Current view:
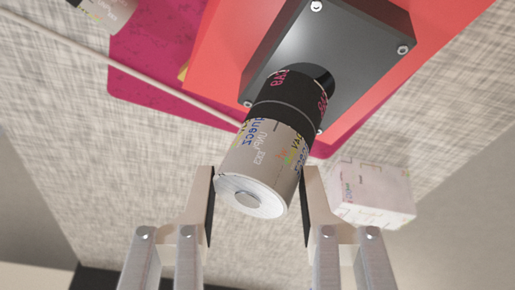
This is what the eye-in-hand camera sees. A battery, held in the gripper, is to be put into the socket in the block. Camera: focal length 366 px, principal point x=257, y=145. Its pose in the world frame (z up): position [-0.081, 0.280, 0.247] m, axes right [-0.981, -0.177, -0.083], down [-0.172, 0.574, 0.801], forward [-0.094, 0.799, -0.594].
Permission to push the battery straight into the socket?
Not yet. Tilt the battery's back end 17° right, pivoting on its leading end. Move the battery 3.6 mm right and 4.6 mm to the far side. Then slide it straight in.
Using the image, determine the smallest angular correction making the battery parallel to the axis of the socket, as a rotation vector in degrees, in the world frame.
[3, -16, 0]
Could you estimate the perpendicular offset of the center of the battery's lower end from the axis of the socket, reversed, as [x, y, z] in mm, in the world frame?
[-4.7, 3.5, 0.0]
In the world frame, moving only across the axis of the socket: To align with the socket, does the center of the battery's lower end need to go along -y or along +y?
+y
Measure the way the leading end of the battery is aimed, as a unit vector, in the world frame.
[-0.28, -0.05, -0.96]
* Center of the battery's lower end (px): x=295, y=96
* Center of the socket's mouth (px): x=302, y=87
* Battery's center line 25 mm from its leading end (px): x=278, y=133
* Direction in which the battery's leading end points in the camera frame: [0.36, -0.75, 0.55]
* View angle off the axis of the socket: 44°
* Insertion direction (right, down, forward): [0.08, -0.80, 0.59]
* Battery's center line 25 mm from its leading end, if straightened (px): x=293, y=135
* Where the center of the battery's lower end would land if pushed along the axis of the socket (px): x=295, y=80
